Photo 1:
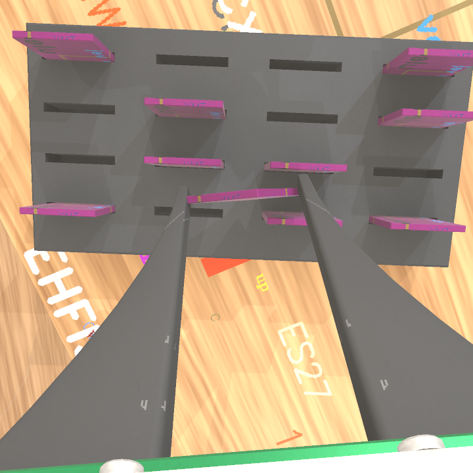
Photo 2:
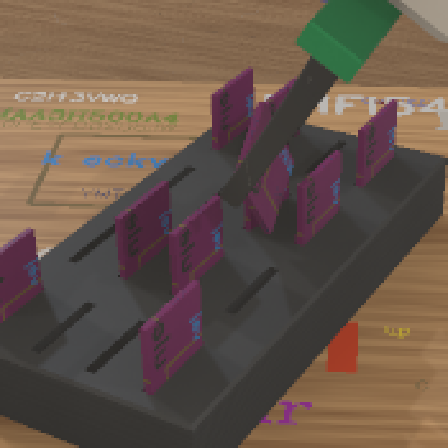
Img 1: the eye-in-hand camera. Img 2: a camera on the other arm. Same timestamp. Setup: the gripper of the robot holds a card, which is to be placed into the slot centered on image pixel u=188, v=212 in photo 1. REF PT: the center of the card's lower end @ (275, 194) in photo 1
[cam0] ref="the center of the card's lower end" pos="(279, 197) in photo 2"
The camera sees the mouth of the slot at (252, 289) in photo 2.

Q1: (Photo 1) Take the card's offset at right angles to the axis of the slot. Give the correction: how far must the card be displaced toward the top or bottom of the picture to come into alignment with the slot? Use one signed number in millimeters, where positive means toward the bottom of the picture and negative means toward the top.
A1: +6.9 mm
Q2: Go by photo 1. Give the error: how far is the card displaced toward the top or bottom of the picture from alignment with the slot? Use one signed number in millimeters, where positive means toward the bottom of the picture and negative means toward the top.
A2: -6.9 mm
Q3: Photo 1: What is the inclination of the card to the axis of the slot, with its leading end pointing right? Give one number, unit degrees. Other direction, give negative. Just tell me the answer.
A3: 34
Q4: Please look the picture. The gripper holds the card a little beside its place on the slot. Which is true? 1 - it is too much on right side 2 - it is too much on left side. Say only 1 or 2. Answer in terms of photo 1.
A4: 1
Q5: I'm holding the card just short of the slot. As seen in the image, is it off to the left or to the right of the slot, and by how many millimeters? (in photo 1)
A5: To the right, 30.7 mm
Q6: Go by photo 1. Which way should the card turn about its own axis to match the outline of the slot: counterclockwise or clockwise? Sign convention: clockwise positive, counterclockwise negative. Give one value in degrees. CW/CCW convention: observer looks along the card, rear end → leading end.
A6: 8
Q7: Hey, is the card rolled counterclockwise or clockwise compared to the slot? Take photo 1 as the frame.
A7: counterclockwise
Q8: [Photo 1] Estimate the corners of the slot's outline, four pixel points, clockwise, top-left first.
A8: (154, 206), (223, 209), (222, 218), (154, 215)
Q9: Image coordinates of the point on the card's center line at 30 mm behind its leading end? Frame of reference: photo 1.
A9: (223, 196)
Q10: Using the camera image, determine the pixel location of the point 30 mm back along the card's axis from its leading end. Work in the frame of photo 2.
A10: (250, 143)
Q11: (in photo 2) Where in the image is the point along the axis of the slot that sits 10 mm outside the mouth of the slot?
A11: (251, 259)
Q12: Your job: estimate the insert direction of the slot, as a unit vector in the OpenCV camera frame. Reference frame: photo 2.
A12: [0.03, 0.78, 0.62]
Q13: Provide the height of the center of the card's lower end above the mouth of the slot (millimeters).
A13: 11.8 mm
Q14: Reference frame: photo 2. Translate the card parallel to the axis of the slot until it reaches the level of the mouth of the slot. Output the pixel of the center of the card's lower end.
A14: (279, 232)
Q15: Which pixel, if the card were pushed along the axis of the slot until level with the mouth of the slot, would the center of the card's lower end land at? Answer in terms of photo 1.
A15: (272, 193)
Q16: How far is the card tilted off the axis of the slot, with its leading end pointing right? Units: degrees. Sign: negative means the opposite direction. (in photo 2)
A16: 15
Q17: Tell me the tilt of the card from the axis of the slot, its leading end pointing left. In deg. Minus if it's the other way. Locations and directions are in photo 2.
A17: -15
